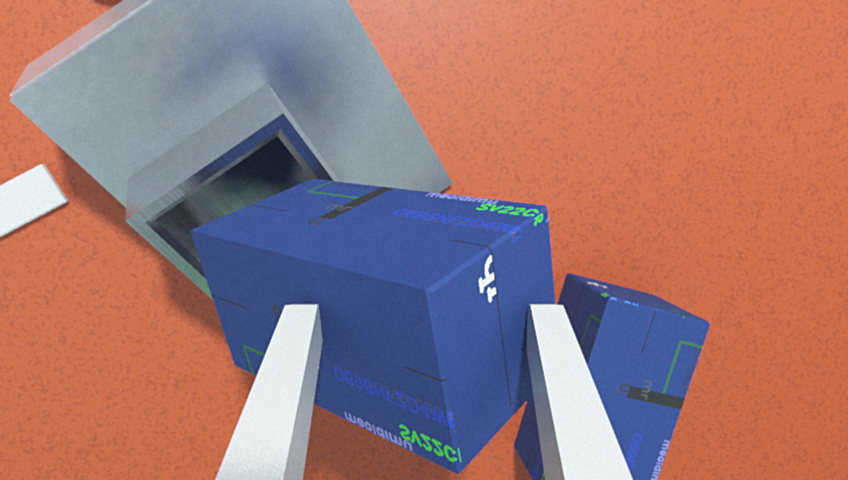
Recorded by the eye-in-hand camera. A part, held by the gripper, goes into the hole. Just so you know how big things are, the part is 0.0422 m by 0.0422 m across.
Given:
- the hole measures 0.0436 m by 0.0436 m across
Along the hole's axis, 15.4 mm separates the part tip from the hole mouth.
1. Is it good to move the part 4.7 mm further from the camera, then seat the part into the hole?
Not yet. That move goes the wrong way. Tilt the part's back end 30° to the left and 12° further from the camera, pivoting on its tip. Turn it 26° anticlockwise, as seen from its back end. Shift the part 4.7 mm nearer to the camera. Then guide it straight in.
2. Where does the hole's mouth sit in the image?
(262, 230)
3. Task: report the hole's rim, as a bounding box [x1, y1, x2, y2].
[155, 138, 354, 310]
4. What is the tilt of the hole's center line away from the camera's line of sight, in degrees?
30°
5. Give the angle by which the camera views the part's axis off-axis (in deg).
37°
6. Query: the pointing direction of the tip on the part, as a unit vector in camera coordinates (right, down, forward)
[-0.76, -0.14, 0.64]
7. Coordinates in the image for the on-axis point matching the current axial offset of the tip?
(270, 255)
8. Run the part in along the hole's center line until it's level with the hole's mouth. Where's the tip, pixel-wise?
(265, 242)
